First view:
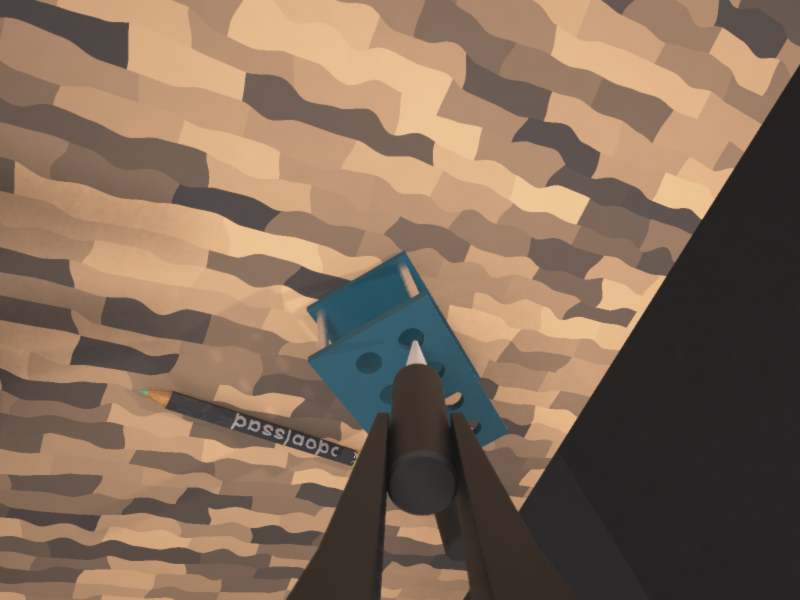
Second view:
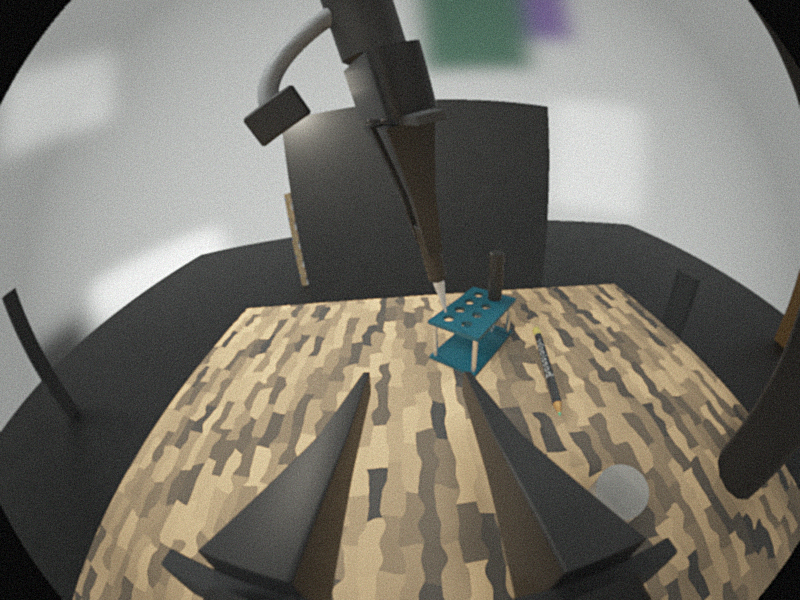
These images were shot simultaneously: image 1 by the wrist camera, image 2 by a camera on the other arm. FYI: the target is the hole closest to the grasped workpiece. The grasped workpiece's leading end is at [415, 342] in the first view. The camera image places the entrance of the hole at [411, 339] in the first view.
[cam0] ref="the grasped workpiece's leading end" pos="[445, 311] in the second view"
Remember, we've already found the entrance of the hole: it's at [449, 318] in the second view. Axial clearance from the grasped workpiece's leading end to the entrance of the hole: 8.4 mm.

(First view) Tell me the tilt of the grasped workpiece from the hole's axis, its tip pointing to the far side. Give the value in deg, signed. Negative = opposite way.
17.8

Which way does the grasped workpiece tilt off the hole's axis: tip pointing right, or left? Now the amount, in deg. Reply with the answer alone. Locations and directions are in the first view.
5.5° right

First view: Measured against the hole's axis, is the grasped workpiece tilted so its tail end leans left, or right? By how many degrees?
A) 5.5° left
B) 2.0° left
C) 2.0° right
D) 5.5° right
A

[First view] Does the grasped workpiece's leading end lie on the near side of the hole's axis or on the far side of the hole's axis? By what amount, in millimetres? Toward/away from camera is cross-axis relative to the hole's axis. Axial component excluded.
3.5 mm to the near side

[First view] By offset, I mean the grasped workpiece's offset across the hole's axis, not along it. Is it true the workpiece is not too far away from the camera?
Yes

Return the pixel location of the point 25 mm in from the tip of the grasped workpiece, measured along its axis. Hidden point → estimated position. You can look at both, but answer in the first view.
[416, 363]

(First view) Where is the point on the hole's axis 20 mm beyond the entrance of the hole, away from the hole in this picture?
[420, 365]

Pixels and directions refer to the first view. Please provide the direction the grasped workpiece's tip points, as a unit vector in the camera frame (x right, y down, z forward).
[0.00, -0.21, 0.98]

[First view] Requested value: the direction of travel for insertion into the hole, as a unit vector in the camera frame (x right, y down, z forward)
[-0.19, -0.45, 0.87]

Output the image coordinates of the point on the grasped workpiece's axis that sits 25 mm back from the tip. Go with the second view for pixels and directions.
[441, 294]

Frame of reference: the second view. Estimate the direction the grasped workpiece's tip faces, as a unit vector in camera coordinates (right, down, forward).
[0.25, 0.70, 0.68]

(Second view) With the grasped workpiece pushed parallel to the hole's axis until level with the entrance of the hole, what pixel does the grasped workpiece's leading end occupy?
[445, 318]

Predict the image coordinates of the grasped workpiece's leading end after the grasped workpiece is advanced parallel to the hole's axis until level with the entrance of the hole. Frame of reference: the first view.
[411, 332]

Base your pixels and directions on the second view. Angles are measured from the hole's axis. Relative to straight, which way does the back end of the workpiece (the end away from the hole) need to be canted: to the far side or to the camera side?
Far side

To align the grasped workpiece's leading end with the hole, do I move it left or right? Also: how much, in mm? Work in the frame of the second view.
3.3 mm right
